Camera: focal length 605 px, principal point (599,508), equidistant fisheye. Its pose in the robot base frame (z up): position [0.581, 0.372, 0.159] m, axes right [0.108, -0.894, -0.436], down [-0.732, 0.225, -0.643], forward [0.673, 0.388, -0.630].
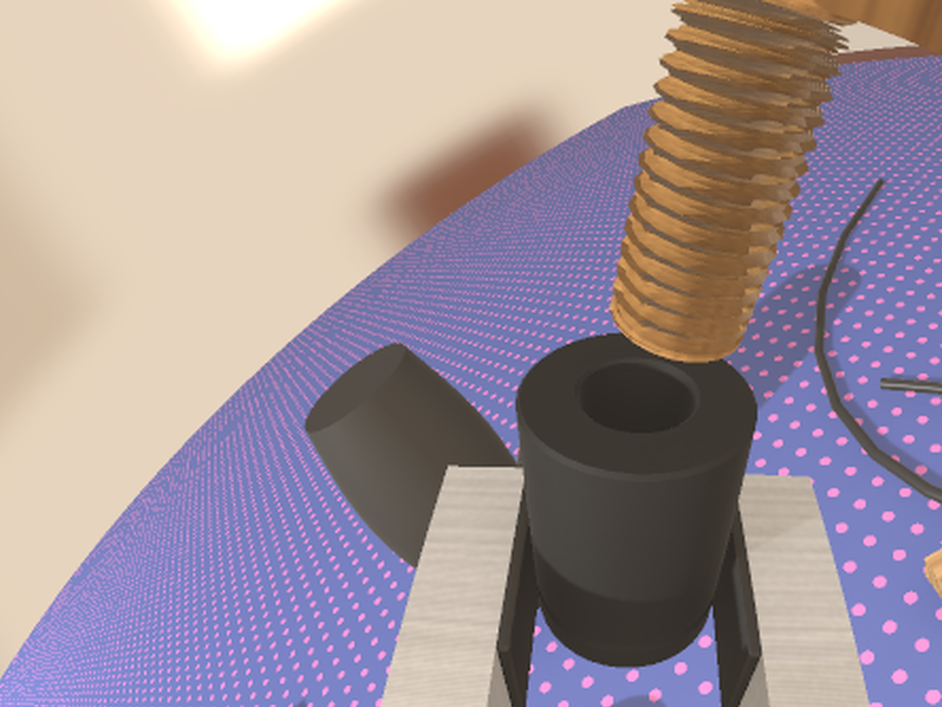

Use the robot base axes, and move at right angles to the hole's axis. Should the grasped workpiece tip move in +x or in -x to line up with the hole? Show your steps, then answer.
Move right ≈ -2.7 mm, along [0.00, -0.90, -0.44]
Move away from the camera ≈ 4.7 mm, along [1.00, 0.00, 0.00]
x: -2.7 × 0.0 + 4.7 × 1.0 = 4.7 mm
So: +x

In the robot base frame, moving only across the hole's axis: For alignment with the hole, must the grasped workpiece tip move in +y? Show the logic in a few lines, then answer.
Move right ≈ -2.7 mm, along [0.00, -0.90, -0.44]
Move away from the camera ≈ 4.7 mm, along [1.00, 0.00, 0.00]
y: -2.7 × -0.9 + 4.7 × 0.0 = 2.4 mm
So: Yes

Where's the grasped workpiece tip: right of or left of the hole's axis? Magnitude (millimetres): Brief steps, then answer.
Tip at (676,320), hole at (637,392)
Gap along the axis ≈ 10.1 mm
Pushed straight in, it lands at (666,428)
Its miss has a component of 31.6 px right
Scale that way ≈ 11.83 px/mm
Offset = 31.6 / 11.83 = 2.7 mm
So: Right, 2.7 mm

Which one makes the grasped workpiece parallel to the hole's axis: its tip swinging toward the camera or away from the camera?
Toward

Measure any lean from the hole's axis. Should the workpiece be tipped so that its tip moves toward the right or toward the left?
Its tip should move toward the right.

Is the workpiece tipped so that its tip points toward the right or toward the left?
Its tip points toward the left.

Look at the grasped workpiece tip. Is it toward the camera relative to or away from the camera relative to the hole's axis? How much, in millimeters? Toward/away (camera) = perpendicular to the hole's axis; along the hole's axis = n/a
Toward, 4.7 mm

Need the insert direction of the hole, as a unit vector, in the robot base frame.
[0.00, 0.44, -0.90]
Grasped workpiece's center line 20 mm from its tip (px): (754,47)
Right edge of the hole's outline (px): (696,397)
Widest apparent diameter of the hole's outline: 119 px
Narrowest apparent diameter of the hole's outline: 70 px
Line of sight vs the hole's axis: 54°
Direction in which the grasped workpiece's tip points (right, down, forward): [-0.14, 0.58, 0.80]
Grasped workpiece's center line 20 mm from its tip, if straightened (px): (697,34)
